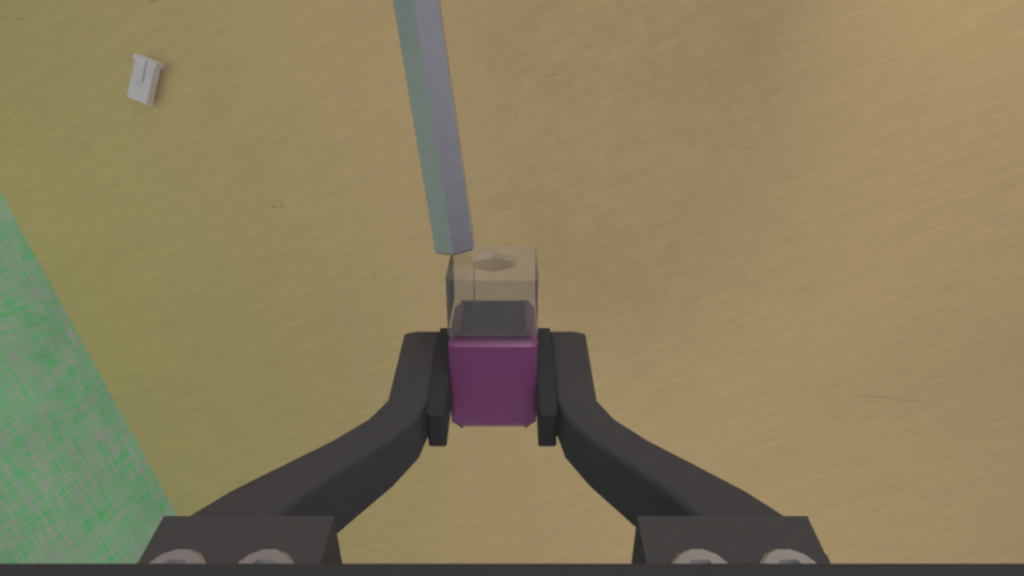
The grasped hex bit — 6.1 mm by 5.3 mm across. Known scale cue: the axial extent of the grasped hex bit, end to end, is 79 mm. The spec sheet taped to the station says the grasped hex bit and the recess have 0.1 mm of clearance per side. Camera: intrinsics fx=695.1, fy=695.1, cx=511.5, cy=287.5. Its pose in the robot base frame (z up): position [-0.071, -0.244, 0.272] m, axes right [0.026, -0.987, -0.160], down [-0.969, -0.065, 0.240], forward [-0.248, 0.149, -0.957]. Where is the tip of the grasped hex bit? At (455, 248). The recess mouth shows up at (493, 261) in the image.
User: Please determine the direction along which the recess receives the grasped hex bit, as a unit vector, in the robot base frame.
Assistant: [-0.99, 0.00, -0.16]

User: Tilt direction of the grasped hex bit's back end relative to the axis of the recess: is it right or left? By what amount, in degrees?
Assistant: 6.5 degrees left
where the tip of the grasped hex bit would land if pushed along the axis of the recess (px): (456, 263)
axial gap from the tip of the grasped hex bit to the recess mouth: 2.1 mm
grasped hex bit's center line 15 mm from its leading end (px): (438, 140)

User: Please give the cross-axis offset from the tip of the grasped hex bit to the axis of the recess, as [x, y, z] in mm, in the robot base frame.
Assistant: [0.2, -5.0, -1.4]
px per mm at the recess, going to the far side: 2.6

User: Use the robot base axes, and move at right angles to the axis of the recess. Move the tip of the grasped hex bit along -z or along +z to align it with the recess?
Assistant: -z

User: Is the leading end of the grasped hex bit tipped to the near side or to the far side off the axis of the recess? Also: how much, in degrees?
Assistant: 0.4 degrees to the near side
